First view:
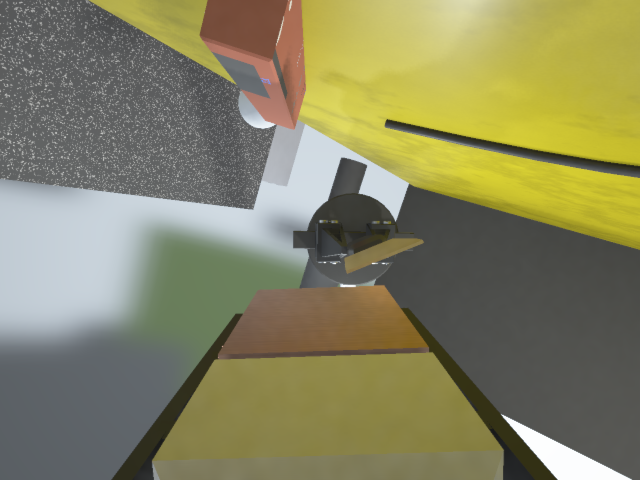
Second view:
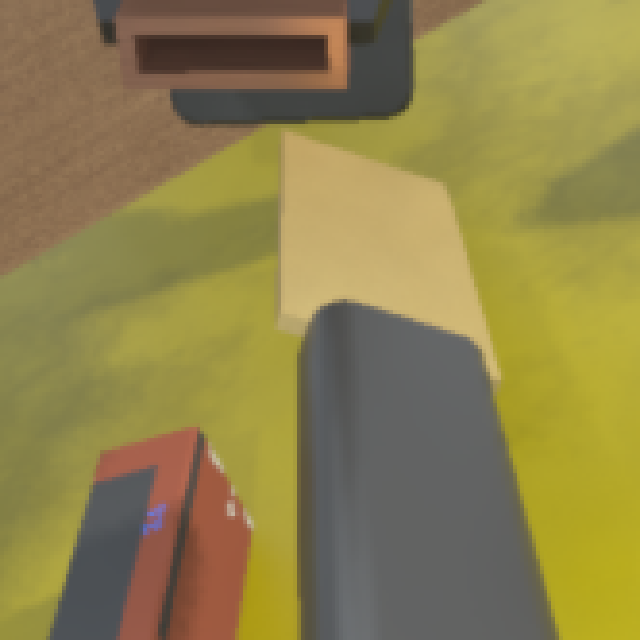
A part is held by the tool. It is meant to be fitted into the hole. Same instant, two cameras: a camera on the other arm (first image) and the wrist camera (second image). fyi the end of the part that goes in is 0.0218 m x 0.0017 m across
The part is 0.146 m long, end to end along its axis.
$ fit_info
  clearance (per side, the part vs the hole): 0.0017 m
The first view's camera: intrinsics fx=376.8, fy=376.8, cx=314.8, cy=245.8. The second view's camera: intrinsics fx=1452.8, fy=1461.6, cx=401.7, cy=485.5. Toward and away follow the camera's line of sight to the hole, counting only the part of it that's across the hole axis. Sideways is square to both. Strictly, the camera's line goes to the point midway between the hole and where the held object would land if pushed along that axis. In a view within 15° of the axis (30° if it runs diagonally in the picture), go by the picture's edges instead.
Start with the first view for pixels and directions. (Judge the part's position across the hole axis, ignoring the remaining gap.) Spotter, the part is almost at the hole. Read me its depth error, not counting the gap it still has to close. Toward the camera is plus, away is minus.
+2.4 mm
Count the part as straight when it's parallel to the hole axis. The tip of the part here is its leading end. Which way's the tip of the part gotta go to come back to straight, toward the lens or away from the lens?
Away
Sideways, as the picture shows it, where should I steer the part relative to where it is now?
Further left
